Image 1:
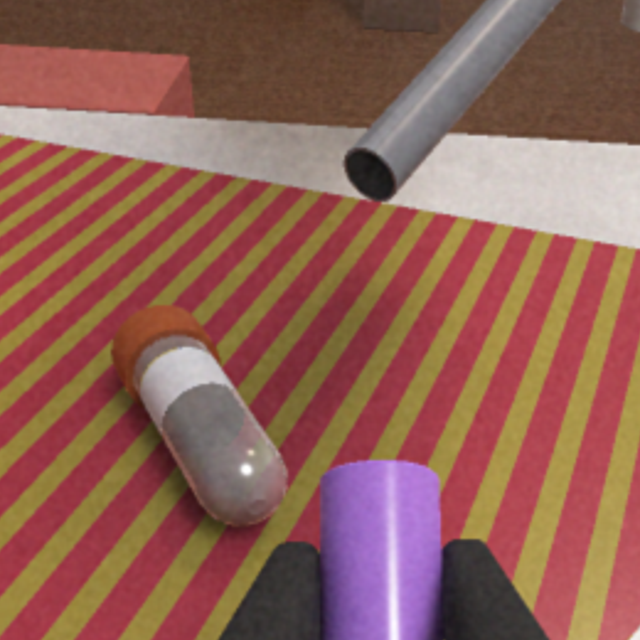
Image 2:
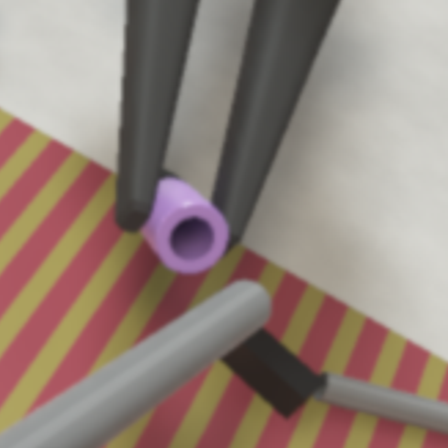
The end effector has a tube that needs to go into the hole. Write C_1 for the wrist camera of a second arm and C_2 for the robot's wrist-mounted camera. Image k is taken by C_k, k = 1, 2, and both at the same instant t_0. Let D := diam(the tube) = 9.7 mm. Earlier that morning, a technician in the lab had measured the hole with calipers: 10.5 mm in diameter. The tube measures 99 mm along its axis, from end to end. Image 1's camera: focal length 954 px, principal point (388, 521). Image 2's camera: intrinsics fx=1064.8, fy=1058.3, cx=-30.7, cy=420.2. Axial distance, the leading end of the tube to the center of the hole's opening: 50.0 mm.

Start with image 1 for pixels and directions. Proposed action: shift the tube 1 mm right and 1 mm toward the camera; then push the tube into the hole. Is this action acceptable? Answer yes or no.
No. Swing the tube's tail end 32° left and 14° toward the camera, pivoting on its tip. Then make that move, and push it straight in.
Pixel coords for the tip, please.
(370, 175)
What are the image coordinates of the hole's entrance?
(379, 479)
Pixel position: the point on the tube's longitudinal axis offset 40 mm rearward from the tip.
(490, 39)
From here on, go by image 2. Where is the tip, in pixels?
(246, 305)
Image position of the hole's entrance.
(191, 238)
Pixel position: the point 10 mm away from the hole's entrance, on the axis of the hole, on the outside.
(201, 248)
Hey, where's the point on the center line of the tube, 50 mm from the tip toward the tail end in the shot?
(126, 389)
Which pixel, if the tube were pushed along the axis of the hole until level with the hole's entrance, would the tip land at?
(192, 244)
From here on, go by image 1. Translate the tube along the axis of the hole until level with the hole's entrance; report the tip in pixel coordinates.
(375, 481)
